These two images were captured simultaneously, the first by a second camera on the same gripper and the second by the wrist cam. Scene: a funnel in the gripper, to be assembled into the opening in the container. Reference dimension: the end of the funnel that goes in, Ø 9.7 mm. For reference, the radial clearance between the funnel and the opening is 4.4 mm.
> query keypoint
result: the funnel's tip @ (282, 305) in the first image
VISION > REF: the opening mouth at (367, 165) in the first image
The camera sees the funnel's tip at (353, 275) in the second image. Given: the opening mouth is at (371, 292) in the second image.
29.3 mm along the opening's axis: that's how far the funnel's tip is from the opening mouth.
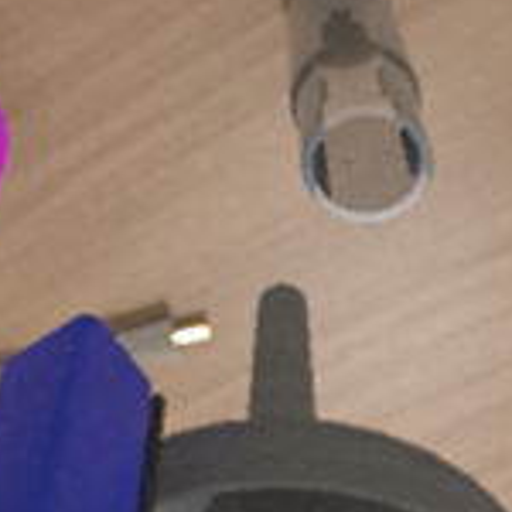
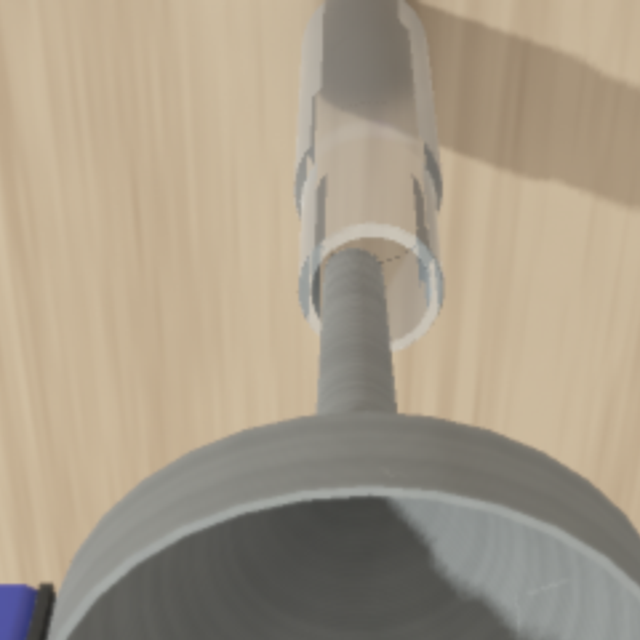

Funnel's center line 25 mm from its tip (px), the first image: (282, 390)
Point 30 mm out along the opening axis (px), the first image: (380, 237)
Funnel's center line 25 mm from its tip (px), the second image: (356, 378)
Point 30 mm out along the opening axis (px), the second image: (374, 400)
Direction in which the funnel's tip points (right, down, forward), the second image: [-0.02, -0.68, 0.73]
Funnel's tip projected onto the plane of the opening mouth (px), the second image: (352, 176)
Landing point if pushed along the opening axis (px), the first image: (281, 228)

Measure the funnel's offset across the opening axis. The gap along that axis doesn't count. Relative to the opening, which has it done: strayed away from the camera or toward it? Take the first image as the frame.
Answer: away

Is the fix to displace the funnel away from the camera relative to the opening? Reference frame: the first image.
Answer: No

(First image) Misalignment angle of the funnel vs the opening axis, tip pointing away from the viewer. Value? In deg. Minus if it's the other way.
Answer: 0

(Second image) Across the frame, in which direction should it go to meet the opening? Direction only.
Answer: right

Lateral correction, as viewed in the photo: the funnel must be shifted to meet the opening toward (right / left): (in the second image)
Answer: Right
